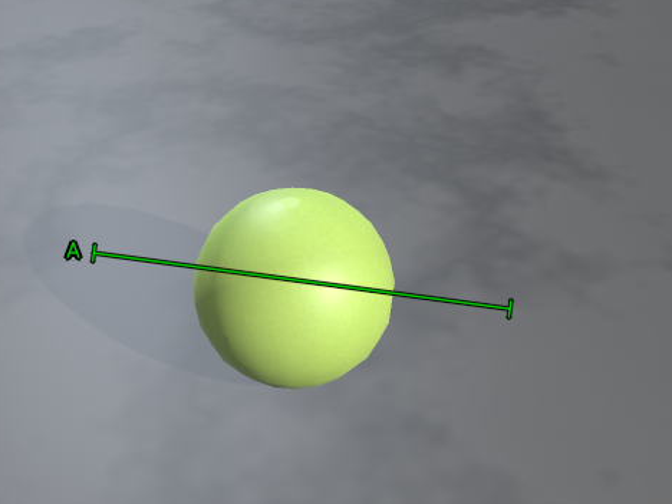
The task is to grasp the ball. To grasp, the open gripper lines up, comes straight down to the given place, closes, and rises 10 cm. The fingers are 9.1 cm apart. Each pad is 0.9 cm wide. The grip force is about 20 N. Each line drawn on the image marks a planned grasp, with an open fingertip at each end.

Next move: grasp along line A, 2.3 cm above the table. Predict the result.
It's held firmly, and lifts cleanly.
